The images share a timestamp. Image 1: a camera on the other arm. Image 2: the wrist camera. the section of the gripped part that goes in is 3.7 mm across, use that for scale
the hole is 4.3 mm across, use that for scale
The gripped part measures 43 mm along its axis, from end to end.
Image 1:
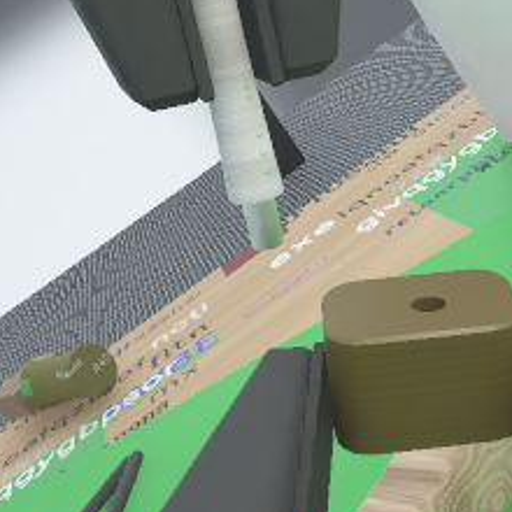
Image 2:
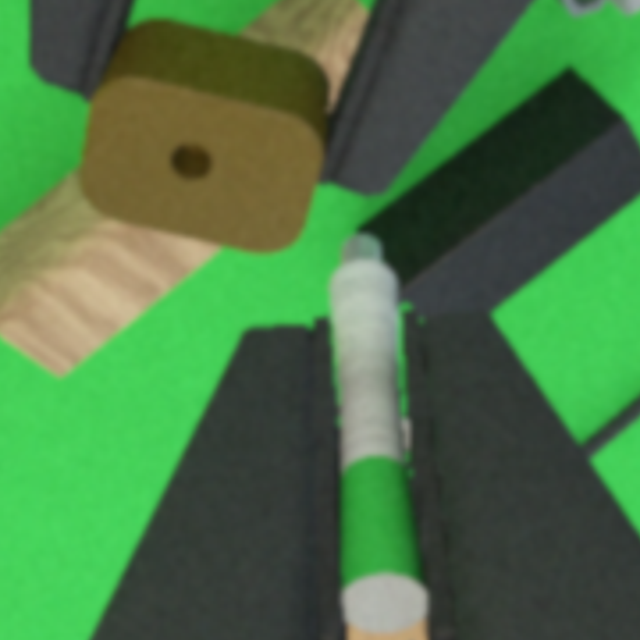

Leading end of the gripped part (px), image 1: [268, 244]
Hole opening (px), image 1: [428, 303]
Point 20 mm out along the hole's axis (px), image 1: [419, 143]
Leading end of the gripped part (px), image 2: [360, 249]
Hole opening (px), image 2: [191, 162]
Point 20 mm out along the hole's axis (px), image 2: [158, 269]
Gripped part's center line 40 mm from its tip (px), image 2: [381, 572]
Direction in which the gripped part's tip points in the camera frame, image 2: [0.01, -0.60, 0.80]
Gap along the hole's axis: 10.1 mm
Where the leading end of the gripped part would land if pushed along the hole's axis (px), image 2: [364, 197]
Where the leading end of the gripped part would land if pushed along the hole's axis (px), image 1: [280, 322]
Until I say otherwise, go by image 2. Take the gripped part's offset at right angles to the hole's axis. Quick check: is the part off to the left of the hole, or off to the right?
It's off to the right.
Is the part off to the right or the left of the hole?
It's off to the right.
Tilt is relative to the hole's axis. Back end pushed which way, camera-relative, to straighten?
Toward the camera.
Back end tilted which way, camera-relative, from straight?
Away from the camera.
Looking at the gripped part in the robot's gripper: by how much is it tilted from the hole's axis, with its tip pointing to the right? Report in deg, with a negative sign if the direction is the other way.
-5
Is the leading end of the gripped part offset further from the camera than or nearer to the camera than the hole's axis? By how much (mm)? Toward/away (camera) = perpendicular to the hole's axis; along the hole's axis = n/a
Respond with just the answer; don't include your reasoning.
Further, 0.3 mm
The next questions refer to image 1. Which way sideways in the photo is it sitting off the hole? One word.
left
